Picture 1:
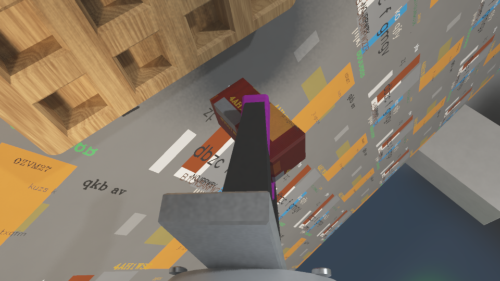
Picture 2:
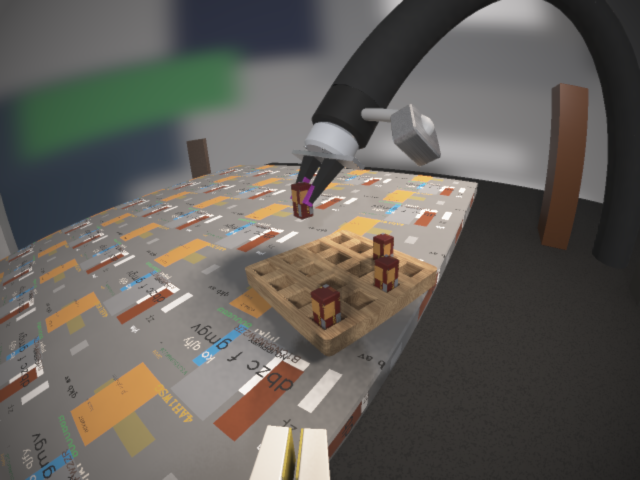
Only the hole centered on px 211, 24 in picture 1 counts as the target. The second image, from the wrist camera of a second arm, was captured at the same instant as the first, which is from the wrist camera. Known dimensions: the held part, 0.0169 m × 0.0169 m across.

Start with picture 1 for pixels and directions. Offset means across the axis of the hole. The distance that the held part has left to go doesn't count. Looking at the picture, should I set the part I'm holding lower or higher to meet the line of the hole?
higher
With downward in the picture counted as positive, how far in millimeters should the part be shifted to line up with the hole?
-20.3 mm
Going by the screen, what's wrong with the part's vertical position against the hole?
It's low
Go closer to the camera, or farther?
Farther.
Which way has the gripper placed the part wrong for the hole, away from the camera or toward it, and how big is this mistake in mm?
Toward the camera, 7.7 mm.
